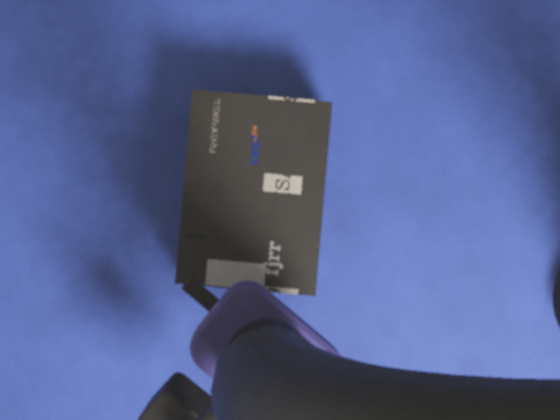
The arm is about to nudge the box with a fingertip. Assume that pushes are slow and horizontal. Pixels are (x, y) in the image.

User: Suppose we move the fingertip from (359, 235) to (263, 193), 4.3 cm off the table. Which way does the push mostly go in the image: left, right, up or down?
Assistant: left

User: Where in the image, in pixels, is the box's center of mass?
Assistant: (253, 193)

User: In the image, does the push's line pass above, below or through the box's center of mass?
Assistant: Through it

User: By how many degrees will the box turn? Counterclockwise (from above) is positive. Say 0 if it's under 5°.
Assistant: 0
